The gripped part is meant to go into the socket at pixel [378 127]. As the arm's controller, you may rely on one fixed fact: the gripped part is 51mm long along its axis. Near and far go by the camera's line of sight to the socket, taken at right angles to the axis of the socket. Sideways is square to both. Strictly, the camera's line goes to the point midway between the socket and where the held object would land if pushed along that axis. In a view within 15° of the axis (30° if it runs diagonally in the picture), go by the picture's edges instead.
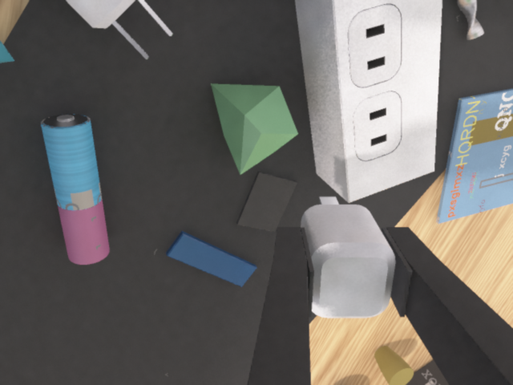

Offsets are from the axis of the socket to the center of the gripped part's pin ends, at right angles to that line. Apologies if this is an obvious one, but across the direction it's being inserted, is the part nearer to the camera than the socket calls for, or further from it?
nearer

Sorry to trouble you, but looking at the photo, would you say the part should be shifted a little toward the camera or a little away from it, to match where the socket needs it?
away

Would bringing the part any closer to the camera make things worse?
Yes

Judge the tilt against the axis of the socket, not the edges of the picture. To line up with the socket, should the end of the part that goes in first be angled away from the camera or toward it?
toward

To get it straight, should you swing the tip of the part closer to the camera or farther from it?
closer

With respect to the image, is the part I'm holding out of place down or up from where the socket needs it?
down

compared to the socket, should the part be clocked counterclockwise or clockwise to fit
counterclockwise
